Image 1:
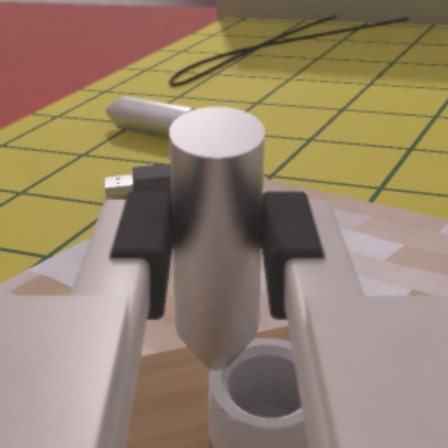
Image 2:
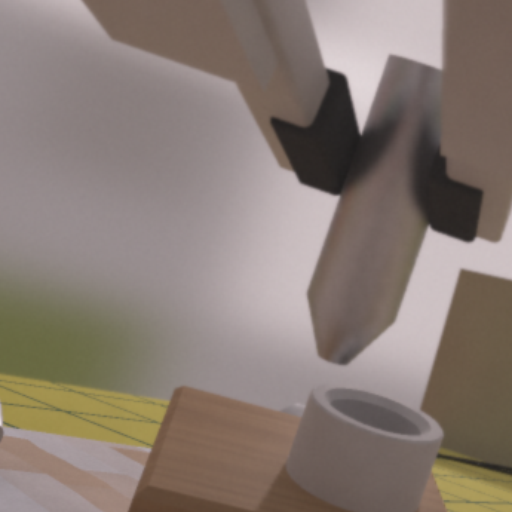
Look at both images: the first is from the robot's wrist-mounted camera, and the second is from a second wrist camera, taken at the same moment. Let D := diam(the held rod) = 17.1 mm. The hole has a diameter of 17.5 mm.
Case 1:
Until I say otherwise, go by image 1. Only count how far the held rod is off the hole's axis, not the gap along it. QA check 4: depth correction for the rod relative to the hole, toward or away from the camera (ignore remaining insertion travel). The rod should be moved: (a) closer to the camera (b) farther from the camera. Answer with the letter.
b
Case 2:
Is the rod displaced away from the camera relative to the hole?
No
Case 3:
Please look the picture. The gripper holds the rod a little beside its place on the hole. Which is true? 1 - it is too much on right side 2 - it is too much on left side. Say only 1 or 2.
2
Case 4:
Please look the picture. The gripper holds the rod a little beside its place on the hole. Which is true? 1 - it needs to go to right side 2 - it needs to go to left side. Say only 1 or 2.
1
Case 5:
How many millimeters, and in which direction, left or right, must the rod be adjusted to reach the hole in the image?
10.9 mm, right
